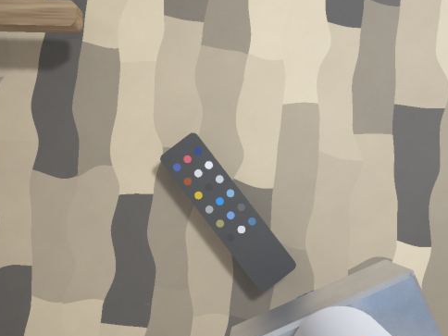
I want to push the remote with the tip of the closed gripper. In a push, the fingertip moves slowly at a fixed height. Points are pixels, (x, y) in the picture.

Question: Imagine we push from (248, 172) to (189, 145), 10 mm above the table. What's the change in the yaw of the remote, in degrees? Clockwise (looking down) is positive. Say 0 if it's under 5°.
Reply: -12

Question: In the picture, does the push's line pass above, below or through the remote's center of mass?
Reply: Above it

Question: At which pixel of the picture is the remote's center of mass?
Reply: (228, 211)

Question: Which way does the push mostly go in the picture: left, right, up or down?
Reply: left
